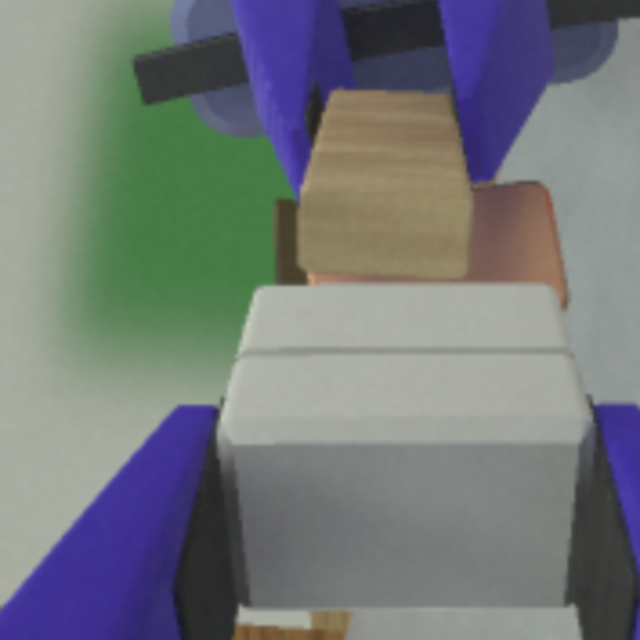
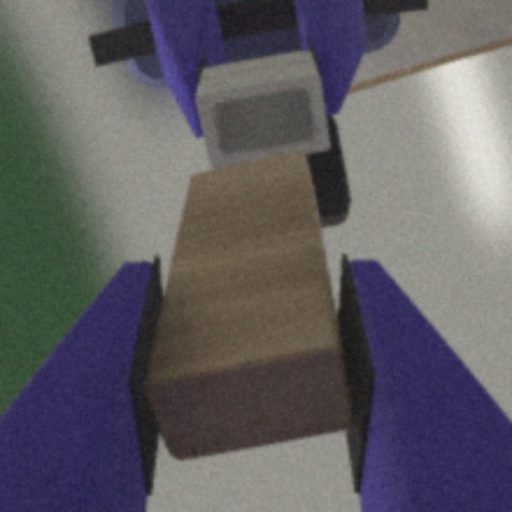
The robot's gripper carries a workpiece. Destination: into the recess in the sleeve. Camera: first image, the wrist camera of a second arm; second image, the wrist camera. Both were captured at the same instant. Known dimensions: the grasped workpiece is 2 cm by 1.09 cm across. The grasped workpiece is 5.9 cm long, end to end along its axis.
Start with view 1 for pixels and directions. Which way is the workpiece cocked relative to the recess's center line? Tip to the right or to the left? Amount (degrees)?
0 degrees

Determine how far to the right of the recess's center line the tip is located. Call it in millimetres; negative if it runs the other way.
-2.4

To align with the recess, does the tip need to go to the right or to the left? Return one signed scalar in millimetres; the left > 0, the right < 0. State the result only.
-2.4

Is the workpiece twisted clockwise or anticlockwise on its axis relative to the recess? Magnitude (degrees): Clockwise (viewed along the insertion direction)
Anticlockwise, 3 degrees

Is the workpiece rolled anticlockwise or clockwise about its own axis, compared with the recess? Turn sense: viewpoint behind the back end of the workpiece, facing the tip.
Anticlockwise

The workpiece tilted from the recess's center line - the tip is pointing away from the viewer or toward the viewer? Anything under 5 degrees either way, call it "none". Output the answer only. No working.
none

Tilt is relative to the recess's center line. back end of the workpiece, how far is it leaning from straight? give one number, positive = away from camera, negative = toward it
+3°

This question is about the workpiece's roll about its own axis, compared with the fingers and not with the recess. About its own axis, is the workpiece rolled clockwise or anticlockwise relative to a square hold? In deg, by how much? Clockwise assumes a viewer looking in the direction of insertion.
Anticlockwise, 14 degrees
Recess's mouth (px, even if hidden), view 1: [406, 372]
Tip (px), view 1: [384, 233]
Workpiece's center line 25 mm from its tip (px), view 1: [387, 177]
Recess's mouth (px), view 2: [263, 122]
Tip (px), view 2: [253, 190]
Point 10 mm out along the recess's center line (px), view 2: [264, 138]
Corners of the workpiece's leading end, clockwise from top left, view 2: [187, 174], [304, 147], [317, 206], [205, 231]
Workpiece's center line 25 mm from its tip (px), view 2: [252, 255]
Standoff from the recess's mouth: 34.8 mm
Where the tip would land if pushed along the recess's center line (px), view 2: [252, 124]
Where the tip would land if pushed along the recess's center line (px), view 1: [378, 373]
